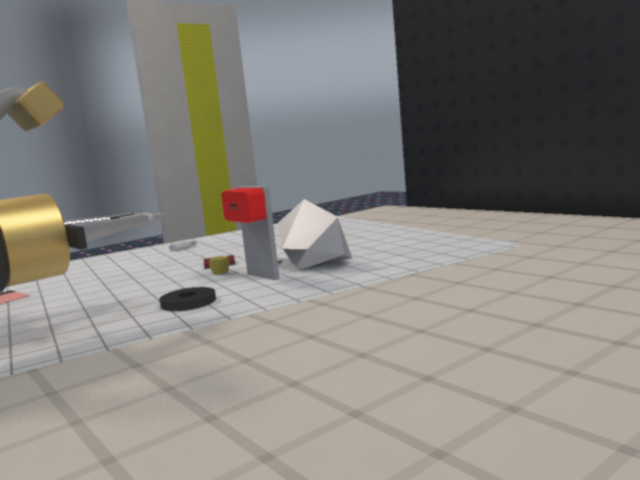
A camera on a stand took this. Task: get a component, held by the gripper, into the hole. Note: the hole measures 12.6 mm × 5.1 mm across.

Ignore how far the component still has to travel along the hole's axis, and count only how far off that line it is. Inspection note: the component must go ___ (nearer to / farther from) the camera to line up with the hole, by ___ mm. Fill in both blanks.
Farther from, 7.5 mm

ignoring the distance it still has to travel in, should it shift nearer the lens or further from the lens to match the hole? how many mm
further from the lens, 7.5 mm

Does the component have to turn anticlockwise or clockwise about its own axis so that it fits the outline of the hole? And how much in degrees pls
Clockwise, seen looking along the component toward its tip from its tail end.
Unclear from this view: somewhere between 27° clockwise and 8° anticlockwise. I'd look again from closer, or from another side.

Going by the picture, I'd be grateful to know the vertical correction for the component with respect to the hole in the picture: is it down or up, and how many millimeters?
Down, 3.9 mm

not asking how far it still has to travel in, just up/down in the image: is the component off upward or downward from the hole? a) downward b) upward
b
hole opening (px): (233, 206)
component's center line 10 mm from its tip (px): (151, 217)
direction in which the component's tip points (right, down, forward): [0.76, -0.20, 0.62]
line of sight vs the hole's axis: 58°
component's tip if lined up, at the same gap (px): (159, 220)
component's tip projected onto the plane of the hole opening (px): (236, 201)
